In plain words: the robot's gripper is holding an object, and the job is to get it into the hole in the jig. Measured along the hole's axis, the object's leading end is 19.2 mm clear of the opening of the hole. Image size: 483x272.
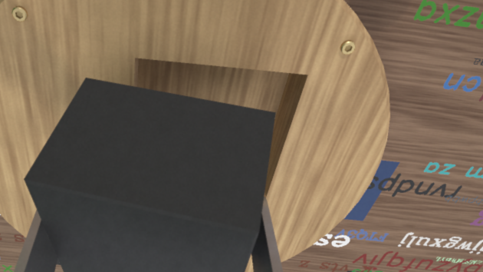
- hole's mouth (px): (209, 137)
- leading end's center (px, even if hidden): (175, 156)
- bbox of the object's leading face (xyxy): [89, 78, 273, 217]
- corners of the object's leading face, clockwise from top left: (89, 78), (273, 112), (243, 217), (108, 187)
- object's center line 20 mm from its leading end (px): (161, 200)
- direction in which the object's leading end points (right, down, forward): [0.24, -0.75, 0.61]
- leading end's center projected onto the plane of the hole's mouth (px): (176, 126)
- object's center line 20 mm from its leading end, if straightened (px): (175, 195)
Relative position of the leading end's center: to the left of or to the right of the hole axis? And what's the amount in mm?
13.0 mm left
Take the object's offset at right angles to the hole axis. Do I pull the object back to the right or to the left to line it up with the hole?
right
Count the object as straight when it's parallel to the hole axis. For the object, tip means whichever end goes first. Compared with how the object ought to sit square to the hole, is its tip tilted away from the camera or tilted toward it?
Toward it
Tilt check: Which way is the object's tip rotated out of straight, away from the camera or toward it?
The tip is rotated 9° toward the camera.
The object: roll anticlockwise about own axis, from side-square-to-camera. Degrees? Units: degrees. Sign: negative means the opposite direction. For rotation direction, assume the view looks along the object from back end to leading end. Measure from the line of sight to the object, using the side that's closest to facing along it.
10
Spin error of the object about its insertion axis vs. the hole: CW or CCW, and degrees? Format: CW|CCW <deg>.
CCW 3
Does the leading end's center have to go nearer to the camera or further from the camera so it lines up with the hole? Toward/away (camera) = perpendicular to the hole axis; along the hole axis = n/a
further
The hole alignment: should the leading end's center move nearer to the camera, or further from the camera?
further
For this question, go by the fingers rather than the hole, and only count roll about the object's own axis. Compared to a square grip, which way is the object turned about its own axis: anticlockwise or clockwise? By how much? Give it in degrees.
1° clockwise
